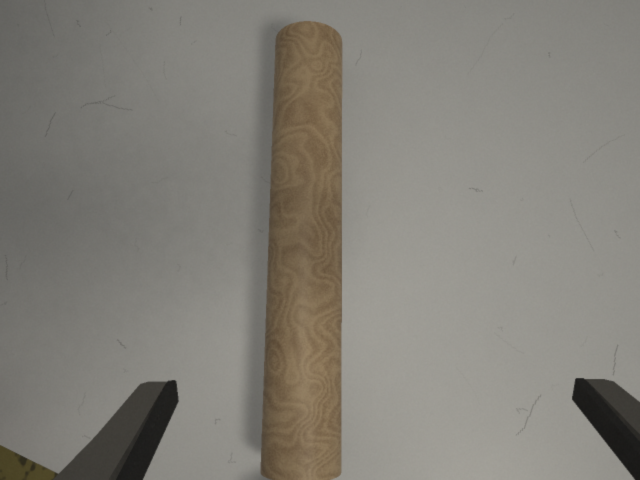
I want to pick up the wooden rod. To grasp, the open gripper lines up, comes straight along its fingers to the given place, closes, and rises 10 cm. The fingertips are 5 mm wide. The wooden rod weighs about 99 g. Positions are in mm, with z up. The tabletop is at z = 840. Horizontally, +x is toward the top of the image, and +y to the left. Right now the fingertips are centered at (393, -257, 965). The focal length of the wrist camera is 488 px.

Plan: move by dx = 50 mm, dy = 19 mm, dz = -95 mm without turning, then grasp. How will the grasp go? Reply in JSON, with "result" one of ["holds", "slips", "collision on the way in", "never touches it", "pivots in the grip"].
{"result": "slips"}

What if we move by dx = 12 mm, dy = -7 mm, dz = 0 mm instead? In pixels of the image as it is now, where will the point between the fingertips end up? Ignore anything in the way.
(407, 331)

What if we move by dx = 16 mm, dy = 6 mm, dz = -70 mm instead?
(336, 323)

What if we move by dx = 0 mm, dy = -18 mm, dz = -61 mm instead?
(410, 373)

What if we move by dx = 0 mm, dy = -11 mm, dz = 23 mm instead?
(454, 401)

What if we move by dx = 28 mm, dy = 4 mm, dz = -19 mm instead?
(349, 271)

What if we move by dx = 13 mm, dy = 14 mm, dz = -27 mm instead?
(312, 329)
